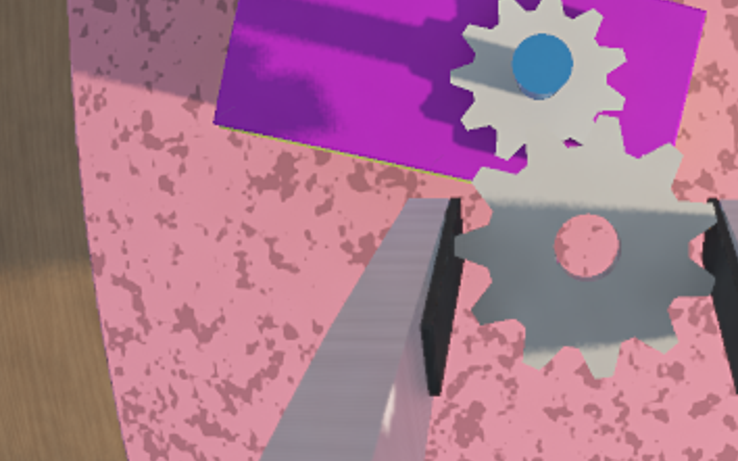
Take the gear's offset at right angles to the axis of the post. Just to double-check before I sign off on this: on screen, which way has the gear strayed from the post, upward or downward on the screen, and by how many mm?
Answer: Downward, 27.5 mm
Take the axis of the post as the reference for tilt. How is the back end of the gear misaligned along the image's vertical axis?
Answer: Tilted up
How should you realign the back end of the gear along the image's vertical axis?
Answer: Tilt it down
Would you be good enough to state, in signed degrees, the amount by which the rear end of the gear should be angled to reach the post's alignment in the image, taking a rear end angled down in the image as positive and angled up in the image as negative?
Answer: +5°
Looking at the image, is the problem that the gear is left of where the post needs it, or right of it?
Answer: It's right of it.
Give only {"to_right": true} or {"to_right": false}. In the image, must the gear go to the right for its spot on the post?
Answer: {"to_right": false}
